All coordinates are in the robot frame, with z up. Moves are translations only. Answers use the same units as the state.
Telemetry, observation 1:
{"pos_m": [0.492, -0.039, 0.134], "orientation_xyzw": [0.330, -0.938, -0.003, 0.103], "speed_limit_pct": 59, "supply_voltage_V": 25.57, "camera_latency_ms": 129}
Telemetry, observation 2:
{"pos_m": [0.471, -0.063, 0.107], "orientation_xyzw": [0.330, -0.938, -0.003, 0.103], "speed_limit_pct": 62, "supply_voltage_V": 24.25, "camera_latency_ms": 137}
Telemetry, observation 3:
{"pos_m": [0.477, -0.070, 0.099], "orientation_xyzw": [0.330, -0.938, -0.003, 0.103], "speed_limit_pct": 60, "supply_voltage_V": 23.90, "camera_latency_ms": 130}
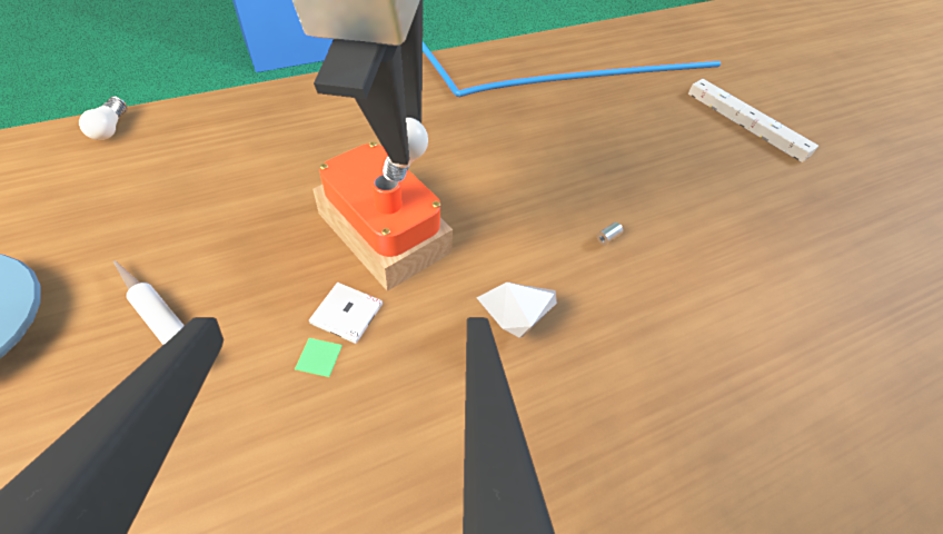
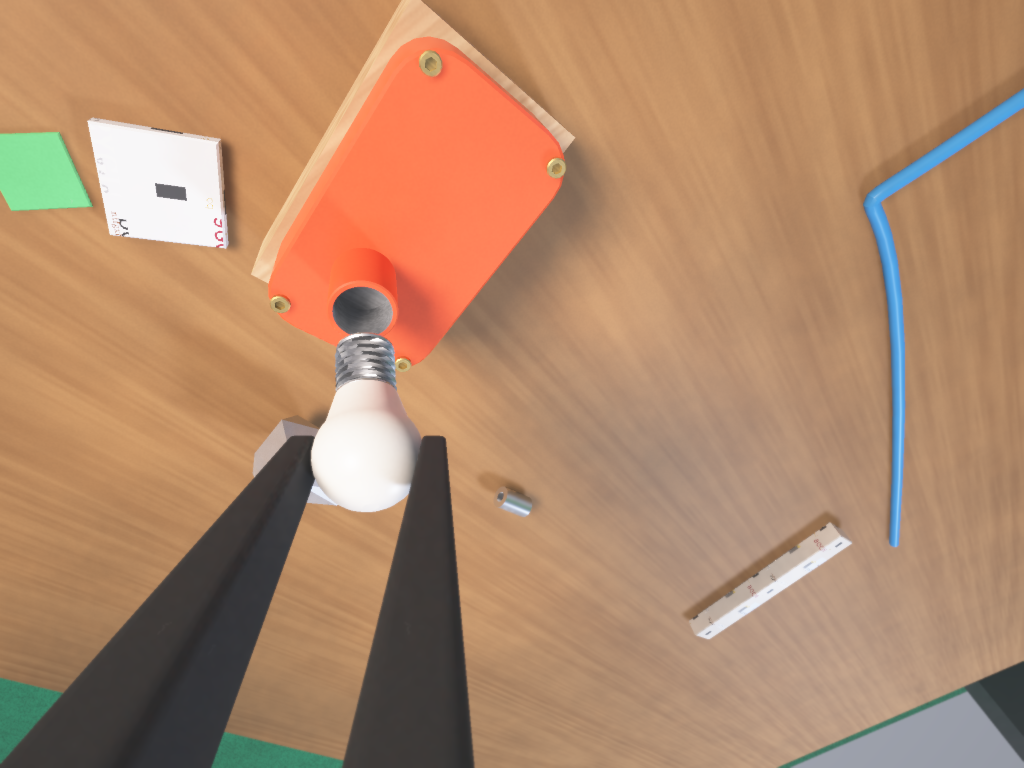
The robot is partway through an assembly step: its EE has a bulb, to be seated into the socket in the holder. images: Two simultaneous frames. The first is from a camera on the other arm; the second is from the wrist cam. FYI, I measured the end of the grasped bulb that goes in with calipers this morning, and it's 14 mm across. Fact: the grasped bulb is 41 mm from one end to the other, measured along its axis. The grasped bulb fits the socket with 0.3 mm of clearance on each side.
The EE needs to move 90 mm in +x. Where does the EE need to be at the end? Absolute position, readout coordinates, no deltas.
[0.567, -0.070, 0.099]
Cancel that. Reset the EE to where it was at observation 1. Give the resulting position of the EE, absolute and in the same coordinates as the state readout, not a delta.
[0.492, -0.039, 0.134]
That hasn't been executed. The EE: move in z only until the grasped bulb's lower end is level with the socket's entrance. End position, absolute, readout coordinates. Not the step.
[0.477, -0.070, 0.091]
